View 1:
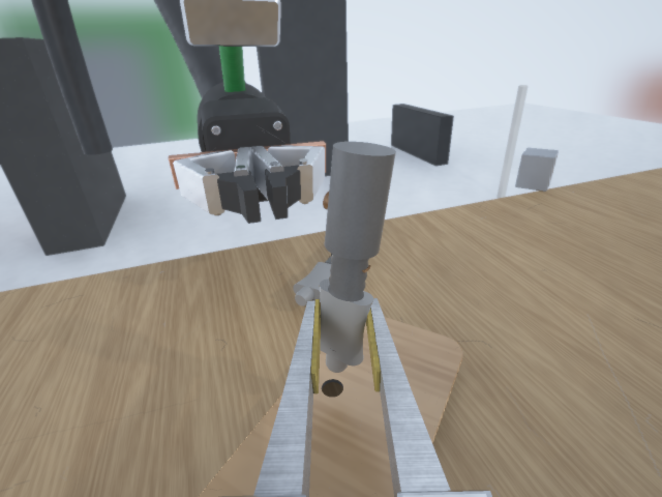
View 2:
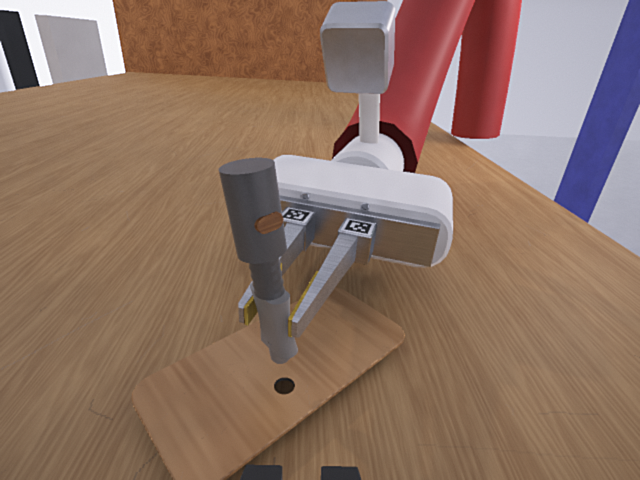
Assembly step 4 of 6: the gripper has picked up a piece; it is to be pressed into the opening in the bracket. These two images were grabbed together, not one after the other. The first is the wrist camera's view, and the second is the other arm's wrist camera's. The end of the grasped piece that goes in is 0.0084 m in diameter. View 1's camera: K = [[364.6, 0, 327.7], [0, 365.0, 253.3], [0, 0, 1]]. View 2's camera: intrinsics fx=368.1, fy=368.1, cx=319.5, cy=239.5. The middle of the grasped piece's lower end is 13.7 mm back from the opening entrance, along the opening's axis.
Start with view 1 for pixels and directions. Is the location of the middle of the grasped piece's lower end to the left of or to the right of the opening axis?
right

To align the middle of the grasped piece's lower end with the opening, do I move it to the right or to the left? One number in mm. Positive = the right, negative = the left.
-2

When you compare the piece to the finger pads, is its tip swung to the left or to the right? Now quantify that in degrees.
left, 8 degrees

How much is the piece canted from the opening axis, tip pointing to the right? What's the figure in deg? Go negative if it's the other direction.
-8

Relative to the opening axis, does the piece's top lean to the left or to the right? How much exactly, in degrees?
right, 8 degrees

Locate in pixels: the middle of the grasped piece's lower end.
(336, 365)

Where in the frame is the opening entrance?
(332, 387)

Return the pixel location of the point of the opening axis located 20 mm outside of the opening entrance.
(330, 350)

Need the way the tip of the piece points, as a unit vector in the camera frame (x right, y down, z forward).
[-0.09, 0.88, 0.47]

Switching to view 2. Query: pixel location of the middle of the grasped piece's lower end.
(281, 357)

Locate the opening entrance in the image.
(284, 385)

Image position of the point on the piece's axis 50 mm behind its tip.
(261, 249)

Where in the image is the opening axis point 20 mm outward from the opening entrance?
(284, 349)

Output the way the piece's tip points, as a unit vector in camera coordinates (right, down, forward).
[0.08, 0.88, 0.46]

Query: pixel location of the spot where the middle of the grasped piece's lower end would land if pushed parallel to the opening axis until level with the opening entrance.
(281, 381)

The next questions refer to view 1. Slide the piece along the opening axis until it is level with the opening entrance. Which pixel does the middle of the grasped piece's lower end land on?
(337, 391)

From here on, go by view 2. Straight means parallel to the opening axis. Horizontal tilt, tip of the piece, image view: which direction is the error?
Right

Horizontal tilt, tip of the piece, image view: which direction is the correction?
Left
